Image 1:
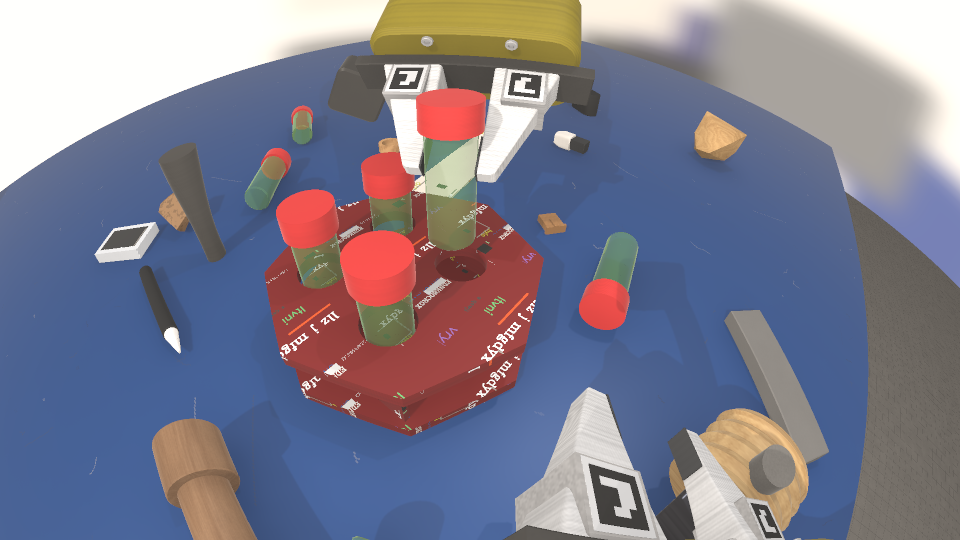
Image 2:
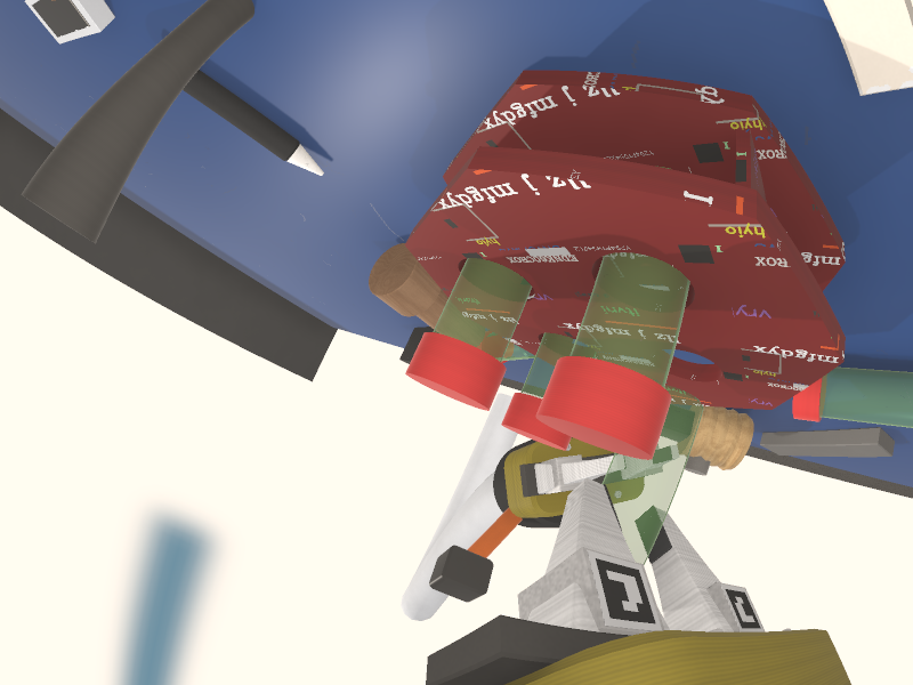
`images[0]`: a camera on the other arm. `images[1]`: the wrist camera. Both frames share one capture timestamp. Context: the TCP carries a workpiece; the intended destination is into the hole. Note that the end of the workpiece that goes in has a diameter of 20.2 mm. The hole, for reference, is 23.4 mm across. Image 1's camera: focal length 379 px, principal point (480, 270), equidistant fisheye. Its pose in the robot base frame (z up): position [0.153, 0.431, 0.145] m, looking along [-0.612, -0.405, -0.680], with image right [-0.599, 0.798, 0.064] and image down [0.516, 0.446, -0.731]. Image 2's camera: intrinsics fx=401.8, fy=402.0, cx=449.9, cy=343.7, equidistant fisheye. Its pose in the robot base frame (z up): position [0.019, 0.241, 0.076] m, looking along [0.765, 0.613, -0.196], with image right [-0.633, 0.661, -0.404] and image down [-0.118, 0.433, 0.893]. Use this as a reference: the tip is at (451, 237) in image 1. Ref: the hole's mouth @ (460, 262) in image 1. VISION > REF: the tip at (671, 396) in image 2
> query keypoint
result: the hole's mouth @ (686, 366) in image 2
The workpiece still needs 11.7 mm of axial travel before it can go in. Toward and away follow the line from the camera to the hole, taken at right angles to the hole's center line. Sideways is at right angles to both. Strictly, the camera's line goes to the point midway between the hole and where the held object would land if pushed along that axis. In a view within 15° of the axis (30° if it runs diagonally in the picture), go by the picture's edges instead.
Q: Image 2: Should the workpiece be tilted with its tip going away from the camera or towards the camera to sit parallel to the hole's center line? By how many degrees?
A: towards, 1 degree

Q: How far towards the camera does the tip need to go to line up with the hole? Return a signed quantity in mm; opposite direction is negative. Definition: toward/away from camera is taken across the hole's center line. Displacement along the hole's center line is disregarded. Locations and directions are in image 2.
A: -5.1

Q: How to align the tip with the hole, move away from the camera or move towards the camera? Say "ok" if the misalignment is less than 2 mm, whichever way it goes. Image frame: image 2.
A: away

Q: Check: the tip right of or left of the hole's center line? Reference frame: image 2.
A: left

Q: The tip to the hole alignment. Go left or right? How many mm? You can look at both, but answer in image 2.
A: right, 1.8 mm

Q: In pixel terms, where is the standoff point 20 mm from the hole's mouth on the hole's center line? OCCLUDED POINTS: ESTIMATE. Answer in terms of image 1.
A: (462, 226)

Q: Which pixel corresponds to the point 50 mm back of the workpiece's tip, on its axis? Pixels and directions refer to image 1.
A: (450, 126)

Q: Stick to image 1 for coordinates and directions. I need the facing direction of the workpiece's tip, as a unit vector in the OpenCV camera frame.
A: [-0.03, 0.74, 0.67]

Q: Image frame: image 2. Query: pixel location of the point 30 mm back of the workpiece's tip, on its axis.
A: (634, 498)

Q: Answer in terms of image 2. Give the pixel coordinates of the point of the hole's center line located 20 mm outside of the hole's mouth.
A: (667, 429)

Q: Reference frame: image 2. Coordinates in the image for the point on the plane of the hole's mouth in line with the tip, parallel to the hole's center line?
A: (682, 359)

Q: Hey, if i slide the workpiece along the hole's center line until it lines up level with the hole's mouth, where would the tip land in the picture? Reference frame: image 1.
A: (451, 257)

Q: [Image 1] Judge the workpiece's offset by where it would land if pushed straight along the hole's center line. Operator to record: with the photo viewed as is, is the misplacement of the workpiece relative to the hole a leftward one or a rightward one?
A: Leftward

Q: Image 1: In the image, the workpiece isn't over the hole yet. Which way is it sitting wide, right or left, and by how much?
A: Left, 4.3 mm
